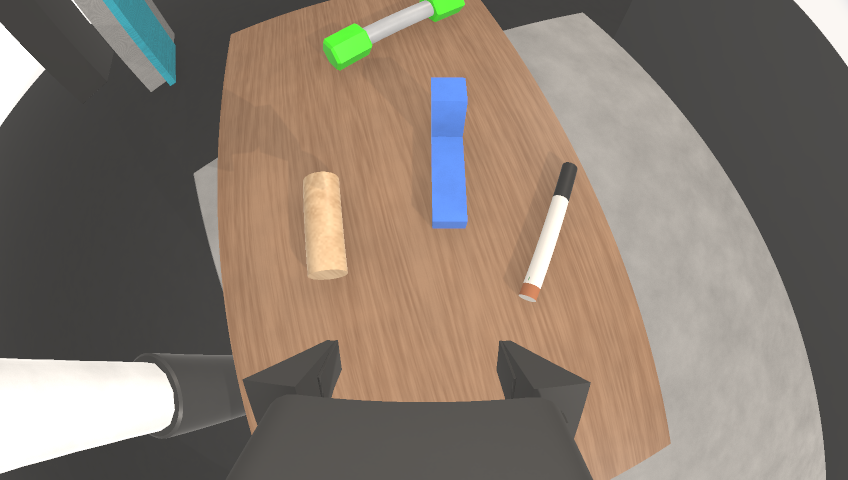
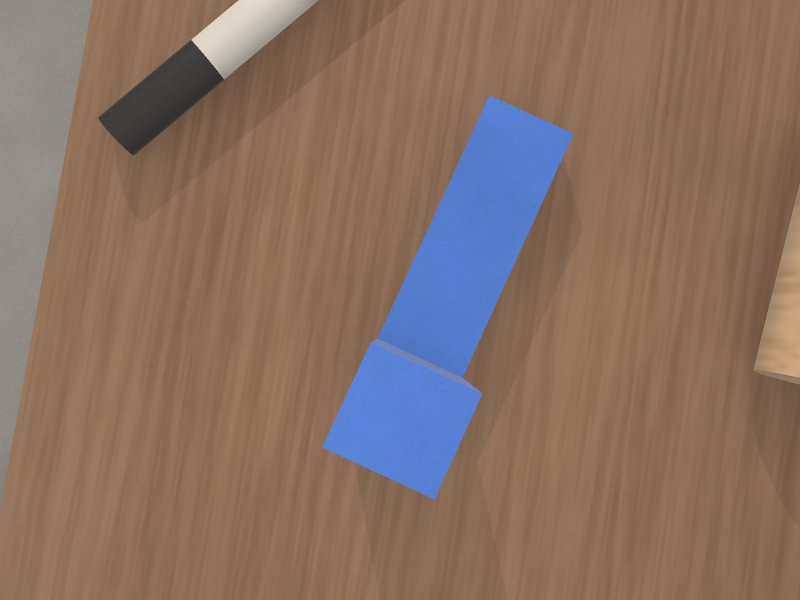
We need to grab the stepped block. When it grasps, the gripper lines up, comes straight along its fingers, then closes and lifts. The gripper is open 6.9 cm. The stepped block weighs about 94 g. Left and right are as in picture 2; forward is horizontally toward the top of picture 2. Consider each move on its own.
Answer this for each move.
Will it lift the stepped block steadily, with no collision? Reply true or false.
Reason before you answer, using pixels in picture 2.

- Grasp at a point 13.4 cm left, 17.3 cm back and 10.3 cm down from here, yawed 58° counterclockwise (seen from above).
Open fingertips: (212, 447) and (409, 318)
Their height above the table: 3.5 cm
Way in: clear.
The fingers overlap it by 1.2 cm from their tips.
They only catch its edge, so the first finger pushes it aside.
Answer: false

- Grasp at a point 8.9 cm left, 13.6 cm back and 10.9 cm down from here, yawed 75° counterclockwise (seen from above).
Open fingertips: (389, 347) and (534, 174)
Their height above the table: 2.9 cm
Way in: a finger hits the stepped block at (373, 340).
Answer: false

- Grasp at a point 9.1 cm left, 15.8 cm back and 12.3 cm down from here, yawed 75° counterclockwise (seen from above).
Open fingertips: (382, 416) and (519, 252)
Their height above the table: 1.5 cm
Way in: a finger hits the stepped block at (344, 405).
Answer: false

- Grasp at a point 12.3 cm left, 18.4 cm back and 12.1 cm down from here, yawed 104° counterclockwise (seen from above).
Open fingertips: (330, 520) and (372, 307)
Their height above the table: 1.7 cm
Way in: clear.
The fingers overlap it by 1.9 cm from their tips.
Width at the pads: 2.8 cm
Once gripped, the pads press on it about 5° from head-on.
Weight: about 94 g
Center of mass: (435, 326)
The pads can hold that.
Answer: true

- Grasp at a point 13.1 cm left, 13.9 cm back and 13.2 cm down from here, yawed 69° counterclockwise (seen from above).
Open fingertips: (255, 347) and (403, 206)
Their height above the table: 0.6 cm
Way in: clear.
Between the pads: nothing. They close 0.6 cm to the side of it.
Answer: false

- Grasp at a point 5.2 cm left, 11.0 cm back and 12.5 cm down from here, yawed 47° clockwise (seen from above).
Open fingertips: (536, 88) and (603, 285)
Their height above the table: 1.3 cm
Way in: clear.
The fingers overlap it by 0.6 cm from their tips.
They meet a corner or a slope.
That's too steep for friction to hold.
Answer: false

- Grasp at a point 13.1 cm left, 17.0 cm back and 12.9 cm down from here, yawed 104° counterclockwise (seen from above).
Open fingertips: (308, 472) and (348, 267)
Their height above the table: 0.9 cm
Way in: clear.
Between the pads: nothing. They close 0.1 cm to the side of it.
Answer: false
